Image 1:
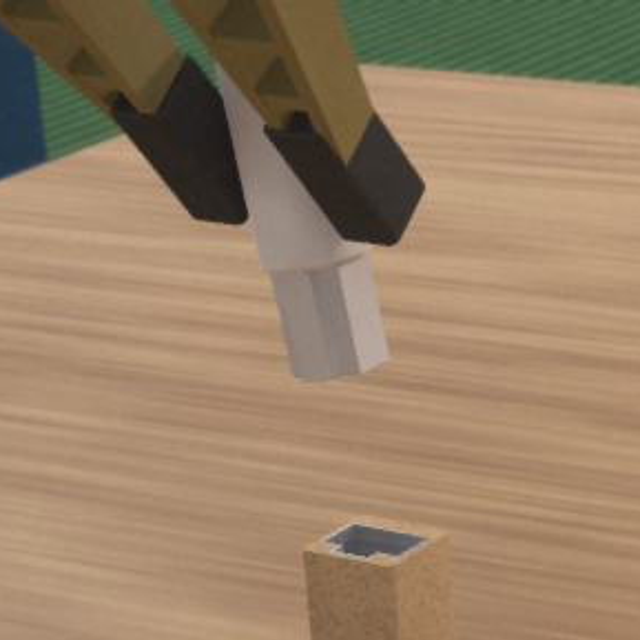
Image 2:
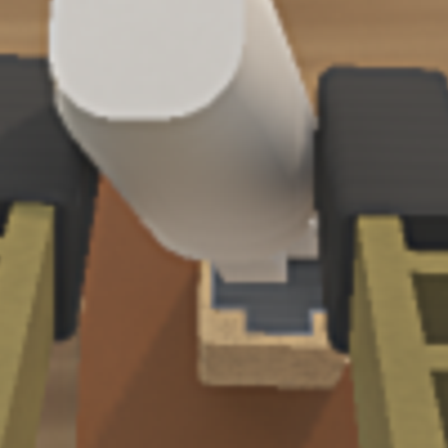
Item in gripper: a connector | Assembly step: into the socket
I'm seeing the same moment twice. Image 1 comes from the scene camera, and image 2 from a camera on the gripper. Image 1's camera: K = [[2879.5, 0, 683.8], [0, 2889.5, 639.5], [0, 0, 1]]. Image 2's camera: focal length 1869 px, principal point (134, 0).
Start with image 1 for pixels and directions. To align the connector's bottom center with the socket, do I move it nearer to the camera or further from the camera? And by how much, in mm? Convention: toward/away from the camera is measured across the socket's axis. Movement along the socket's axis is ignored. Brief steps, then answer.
Image 1: bottom at (341, 369), socket at (375, 540)
Image 2: bottom at (258, 218), socket at (280, 269)
Let g be the gap along the axis, d the offset away from image 1's camera, and s the offset to the right in image 1
s ≈ -2.8 mm
In image 1 it looks 23.0 mm out along the axis: 0.93 g + 0.36 d = 23.0
In image 2 it looks -2.7 mm across the axis (right is positive): -0.76 d + 0.66 s = -2.7
Solving: g = 24.3 mm, d = 1.1 mm
Final answer: Nearer, 1.1 mm
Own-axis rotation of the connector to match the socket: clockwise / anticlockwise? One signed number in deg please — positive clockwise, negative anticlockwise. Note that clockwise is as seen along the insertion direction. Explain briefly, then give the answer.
Across its bottom, its midline runs from (308, 371) to (375, 368)
Matched to the socket, that would run from (307, 371) to (376, 368)
So it's rolled about 1° clockwise
Final answer: -1
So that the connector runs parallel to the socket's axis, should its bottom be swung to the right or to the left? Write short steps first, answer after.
Bottom at (341, 369)
20 mm back along its center line: (309, 223)
If it were straight, that would be at (330, 224)
The difference has a component of 20.4 px to the left
At about 7.64 px/mm, that's 20.4 / 7.64 = 2.7 mm
Its tail end leans asin(2.7 / 20) = 8° that way, so its bottom points to the right
Final answer: Left
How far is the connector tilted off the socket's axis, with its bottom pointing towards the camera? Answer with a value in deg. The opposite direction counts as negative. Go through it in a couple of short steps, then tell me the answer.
If it were straight, the connector would be seen about 72° from end-on
It's seen about 79° from end-on
Its tail end leans 79 - 72 = 7° further from the camera, so its bottom points nearer to the camera
Final answer: +7
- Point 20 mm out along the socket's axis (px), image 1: (365, 401)
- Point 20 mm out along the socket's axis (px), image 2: (290, 221)
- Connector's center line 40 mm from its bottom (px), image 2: (172, 68)
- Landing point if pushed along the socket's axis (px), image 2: (249, 276)
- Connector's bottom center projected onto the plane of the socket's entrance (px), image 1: (355, 538)
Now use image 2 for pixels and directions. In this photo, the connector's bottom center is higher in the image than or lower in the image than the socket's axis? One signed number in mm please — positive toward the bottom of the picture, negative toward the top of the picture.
+0.7
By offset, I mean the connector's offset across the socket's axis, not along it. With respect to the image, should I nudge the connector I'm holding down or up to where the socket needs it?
up
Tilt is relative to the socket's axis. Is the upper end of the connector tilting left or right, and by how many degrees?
Left, 10 degrees
